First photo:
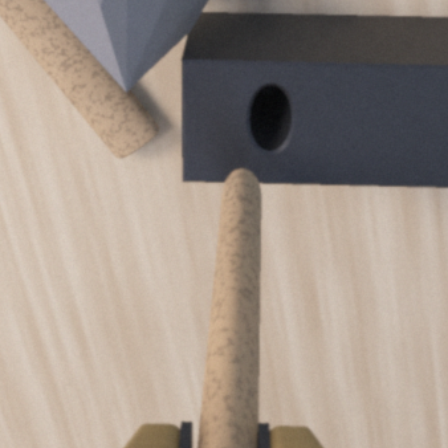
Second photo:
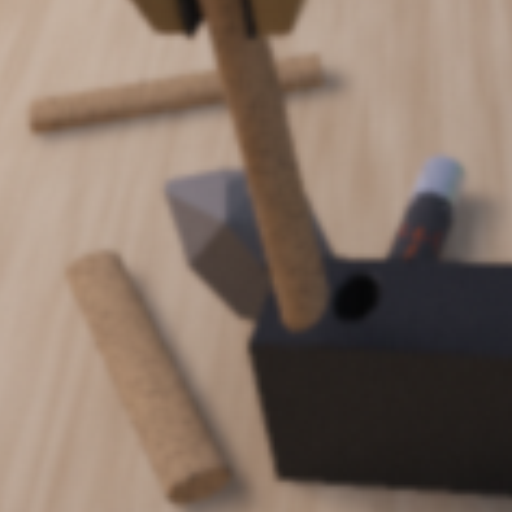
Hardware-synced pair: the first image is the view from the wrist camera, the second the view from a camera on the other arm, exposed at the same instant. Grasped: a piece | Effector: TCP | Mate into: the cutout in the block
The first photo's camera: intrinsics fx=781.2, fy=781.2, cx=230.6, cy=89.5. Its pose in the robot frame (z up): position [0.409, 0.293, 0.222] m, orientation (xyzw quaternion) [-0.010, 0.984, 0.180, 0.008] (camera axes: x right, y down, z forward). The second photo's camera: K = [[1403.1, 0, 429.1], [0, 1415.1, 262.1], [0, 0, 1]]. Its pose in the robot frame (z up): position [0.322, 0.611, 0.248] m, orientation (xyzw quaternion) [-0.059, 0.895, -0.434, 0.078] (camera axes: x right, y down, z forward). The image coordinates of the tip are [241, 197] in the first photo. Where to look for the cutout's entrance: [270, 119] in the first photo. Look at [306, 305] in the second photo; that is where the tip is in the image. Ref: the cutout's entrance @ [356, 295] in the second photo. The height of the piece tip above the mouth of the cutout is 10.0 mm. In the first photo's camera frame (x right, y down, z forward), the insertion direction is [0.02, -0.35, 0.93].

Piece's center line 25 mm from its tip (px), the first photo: [238, 261]
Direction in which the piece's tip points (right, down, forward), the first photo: [0.04, -0.42, 0.91]
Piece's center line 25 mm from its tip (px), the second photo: [284, 218]
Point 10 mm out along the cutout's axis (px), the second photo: [351, 261]
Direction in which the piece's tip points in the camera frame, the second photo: [0.12, 0.74, 0.66]
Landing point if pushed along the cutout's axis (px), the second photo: [312, 340]
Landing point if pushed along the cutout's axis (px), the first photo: [242, 178]

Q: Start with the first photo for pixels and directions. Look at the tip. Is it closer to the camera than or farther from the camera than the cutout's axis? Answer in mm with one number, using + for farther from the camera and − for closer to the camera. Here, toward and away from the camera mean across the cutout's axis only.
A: 15.8

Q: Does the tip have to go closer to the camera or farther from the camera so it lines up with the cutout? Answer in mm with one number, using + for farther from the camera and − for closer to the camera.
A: -15.8

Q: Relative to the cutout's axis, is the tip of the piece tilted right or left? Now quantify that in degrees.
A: 2° right

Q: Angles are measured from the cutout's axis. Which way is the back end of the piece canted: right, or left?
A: It's canted left.

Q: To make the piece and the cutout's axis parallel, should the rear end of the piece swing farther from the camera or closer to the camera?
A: Closer

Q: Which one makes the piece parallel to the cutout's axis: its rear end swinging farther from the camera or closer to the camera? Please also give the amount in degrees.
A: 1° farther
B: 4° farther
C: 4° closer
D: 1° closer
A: C

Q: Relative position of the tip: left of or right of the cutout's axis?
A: Left

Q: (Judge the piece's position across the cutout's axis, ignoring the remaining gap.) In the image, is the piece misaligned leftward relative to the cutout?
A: Yes

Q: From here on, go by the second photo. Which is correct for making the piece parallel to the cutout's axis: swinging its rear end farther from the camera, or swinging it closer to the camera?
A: Farther

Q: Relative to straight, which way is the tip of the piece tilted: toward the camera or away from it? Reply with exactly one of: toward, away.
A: away
